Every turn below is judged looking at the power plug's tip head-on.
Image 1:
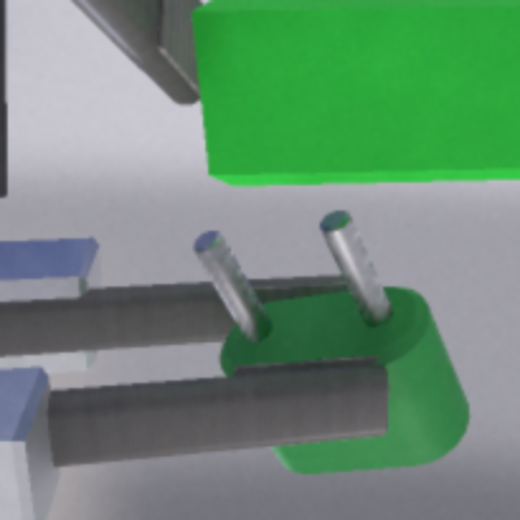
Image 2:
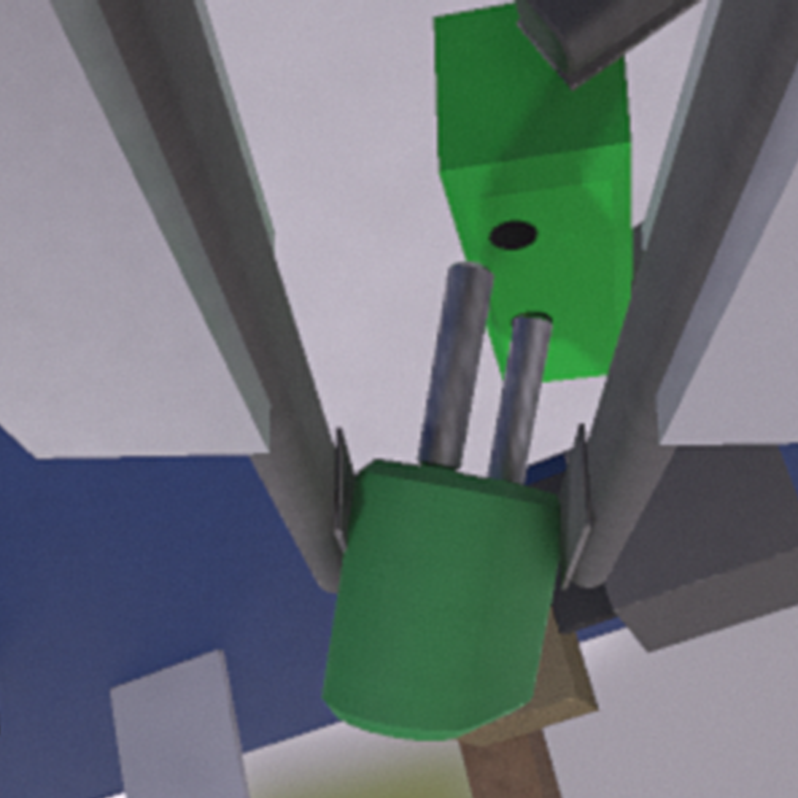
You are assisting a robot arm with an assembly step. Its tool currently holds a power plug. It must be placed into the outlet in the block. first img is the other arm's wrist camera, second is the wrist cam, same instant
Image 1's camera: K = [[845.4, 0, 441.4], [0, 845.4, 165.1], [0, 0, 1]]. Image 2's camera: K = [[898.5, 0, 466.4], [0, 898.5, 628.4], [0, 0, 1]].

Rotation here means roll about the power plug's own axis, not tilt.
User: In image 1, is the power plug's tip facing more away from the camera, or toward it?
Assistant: toward
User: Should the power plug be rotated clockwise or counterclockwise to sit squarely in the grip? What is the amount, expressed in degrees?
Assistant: counterclockwise, 23 degrees
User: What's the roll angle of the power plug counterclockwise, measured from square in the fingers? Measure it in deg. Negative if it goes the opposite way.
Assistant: -23
